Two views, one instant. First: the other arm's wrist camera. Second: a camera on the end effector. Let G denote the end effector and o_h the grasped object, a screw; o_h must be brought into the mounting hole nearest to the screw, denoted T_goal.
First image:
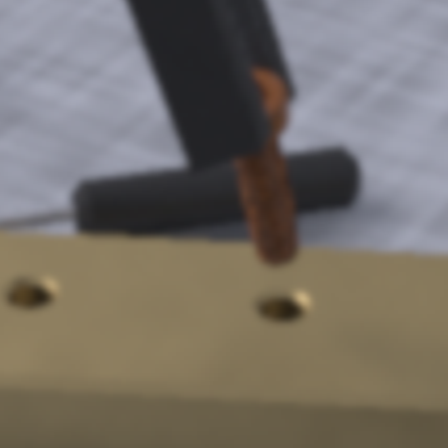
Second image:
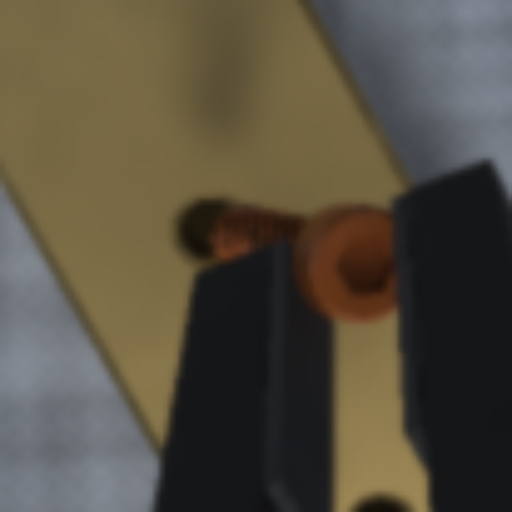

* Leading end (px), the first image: (277, 250)
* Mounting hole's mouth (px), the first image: (282, 305)
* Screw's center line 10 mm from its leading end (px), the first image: (267, 198)
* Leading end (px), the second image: (241, 236)
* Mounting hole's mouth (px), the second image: (211, 230)
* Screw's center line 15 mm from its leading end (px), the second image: (302, 250)
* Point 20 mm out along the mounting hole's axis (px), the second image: (213, 260)
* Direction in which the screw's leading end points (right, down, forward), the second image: [-0.42, 0.05, 0.91]
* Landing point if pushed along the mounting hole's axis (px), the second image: (238, 222)
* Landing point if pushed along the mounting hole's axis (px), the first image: (276, 316)
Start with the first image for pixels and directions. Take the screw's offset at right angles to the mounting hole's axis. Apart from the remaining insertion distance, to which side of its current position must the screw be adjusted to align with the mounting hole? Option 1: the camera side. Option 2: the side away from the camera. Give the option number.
2
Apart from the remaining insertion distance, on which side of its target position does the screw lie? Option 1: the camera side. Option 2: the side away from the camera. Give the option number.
1
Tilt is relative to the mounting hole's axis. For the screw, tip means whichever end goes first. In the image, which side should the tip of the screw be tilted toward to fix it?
Left
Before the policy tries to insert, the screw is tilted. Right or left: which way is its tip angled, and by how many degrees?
Right, 7.9 degrees
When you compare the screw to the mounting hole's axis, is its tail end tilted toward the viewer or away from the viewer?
Toward
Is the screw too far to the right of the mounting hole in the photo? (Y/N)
N
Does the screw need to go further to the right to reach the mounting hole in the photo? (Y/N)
Y
